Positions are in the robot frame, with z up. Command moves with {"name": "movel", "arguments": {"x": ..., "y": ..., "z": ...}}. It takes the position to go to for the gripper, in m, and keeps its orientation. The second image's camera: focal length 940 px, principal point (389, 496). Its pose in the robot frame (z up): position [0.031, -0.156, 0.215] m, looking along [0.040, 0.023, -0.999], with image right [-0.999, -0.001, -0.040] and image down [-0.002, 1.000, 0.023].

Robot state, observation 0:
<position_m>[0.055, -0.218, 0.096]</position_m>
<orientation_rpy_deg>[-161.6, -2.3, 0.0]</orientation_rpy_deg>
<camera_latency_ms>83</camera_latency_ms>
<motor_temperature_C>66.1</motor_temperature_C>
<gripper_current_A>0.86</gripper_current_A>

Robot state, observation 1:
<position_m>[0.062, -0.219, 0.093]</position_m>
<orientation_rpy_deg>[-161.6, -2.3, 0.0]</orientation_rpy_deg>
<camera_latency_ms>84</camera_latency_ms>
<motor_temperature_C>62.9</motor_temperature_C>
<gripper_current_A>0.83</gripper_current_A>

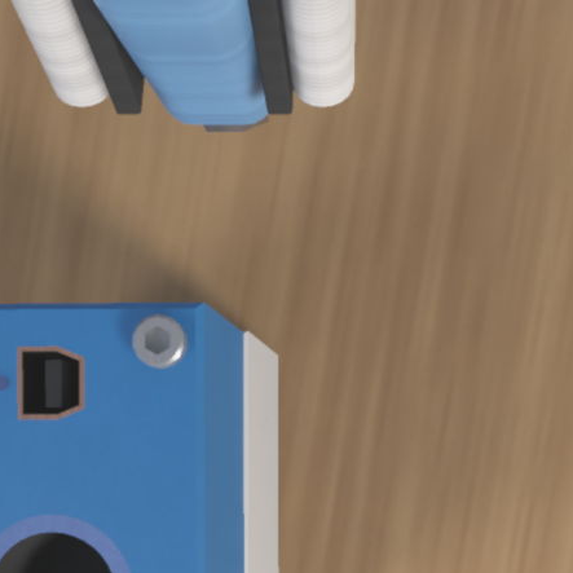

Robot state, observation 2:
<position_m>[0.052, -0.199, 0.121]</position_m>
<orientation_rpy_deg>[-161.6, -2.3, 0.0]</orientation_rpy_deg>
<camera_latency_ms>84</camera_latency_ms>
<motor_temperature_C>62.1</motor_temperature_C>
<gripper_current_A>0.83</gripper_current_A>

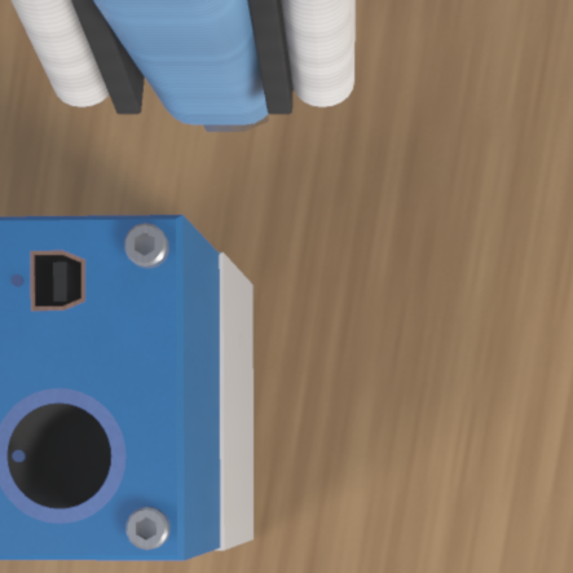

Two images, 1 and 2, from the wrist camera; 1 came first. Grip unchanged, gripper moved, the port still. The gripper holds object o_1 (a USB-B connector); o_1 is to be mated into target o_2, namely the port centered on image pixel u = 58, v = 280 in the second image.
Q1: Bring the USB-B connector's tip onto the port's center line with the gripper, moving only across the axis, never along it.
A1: {"name": "movel", "arguments": {"x": 0.090, "y": -0.187, "z": 0.121}}

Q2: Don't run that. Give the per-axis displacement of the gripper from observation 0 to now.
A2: [-0.003, 0.019, 0.025]
